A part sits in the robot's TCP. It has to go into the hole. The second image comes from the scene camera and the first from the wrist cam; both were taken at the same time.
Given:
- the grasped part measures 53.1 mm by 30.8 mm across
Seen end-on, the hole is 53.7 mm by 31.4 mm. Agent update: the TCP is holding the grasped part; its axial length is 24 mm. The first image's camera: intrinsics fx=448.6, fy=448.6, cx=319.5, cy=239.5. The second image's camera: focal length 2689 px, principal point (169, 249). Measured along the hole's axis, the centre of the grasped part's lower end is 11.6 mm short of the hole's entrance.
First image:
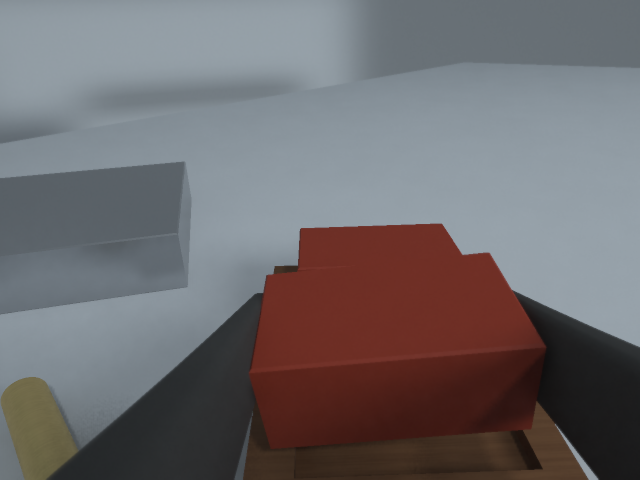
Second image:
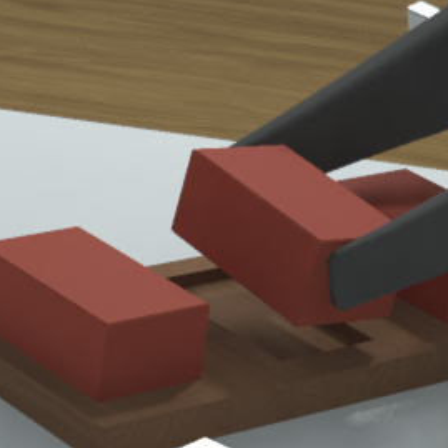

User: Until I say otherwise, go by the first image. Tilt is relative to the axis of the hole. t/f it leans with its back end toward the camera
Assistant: true

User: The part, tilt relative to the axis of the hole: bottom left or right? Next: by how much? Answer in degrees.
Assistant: Right, 4°

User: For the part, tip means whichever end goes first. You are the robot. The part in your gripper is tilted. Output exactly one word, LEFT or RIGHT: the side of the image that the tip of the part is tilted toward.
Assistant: RIGHT

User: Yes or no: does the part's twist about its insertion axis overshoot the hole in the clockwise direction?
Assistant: Yes

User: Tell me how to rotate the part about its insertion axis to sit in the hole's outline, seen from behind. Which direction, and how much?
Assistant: Counterclockwise, 2 degrees

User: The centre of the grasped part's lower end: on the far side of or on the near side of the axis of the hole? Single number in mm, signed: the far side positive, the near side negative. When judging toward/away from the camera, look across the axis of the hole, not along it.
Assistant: -1.2
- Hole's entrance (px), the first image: (404, 416)
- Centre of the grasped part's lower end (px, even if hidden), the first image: (388, 382)
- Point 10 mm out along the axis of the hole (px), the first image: (407, 385)
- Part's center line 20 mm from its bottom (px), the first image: (384, 316)
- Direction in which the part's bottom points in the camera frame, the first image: [0.12, 0.85, 0.51]
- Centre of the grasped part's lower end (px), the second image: (277, 274)
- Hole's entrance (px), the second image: (260, 310)
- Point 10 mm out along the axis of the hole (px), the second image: (265, 274)
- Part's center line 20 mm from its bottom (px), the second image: (298, 203)
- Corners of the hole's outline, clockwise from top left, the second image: (148, 281), (240, 263), (375, 339), (280, 361)
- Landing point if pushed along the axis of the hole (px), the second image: (272, 316)
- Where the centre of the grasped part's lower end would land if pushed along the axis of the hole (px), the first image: (387, 418)

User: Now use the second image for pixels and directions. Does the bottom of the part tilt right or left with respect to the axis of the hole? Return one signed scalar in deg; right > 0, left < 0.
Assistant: -7
